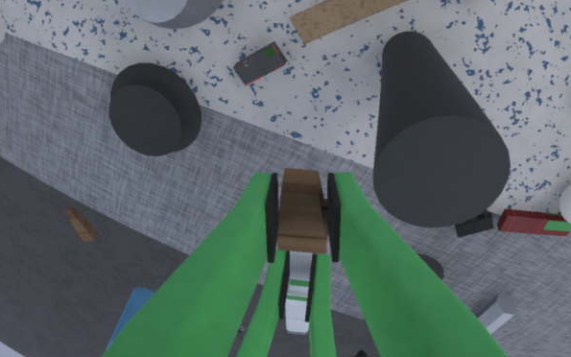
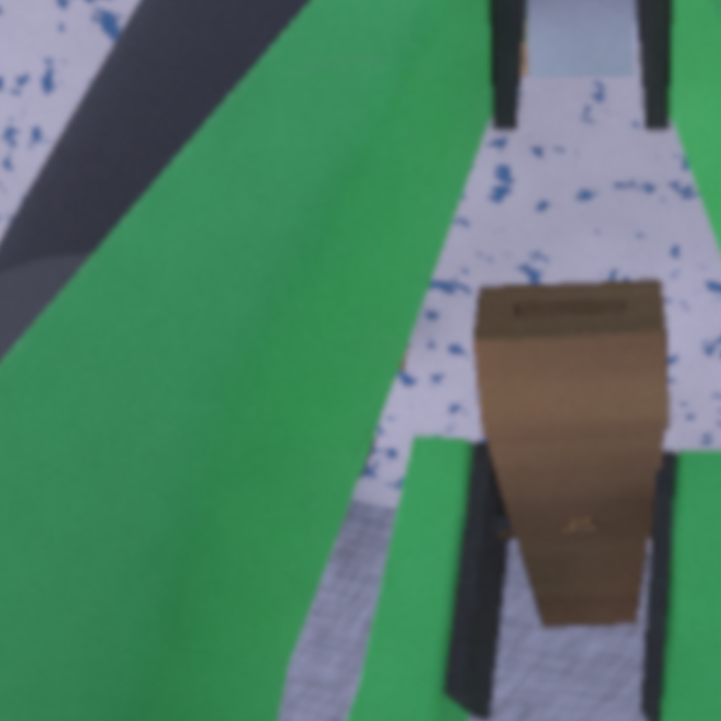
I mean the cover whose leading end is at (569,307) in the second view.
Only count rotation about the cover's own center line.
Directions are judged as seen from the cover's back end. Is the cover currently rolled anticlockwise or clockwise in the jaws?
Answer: clockwise

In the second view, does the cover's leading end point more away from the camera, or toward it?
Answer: toward

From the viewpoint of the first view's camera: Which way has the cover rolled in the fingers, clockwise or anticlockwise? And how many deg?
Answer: clockwise, 7 deg

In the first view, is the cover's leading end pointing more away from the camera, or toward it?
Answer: away
